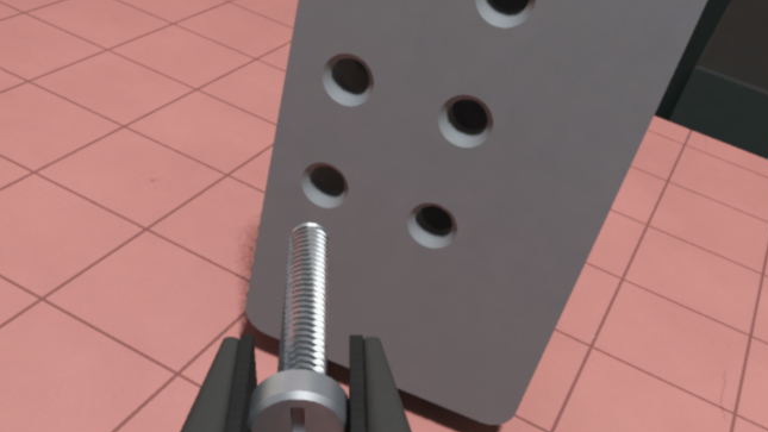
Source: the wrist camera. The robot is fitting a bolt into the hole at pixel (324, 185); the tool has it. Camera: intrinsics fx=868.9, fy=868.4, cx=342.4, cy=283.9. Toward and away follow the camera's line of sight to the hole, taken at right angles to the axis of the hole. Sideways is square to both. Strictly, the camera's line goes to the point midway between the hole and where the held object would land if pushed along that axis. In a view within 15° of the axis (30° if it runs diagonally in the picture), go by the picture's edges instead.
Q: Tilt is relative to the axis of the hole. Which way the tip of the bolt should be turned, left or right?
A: It should be turned to the right.
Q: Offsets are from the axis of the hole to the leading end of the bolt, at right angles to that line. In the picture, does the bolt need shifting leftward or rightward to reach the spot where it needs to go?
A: It needs shifting leftward.
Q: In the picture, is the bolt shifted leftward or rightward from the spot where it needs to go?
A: It's shifted rightward.
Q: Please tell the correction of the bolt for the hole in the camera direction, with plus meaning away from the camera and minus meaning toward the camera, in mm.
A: +8.4 mm
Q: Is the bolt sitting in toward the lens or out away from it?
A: in
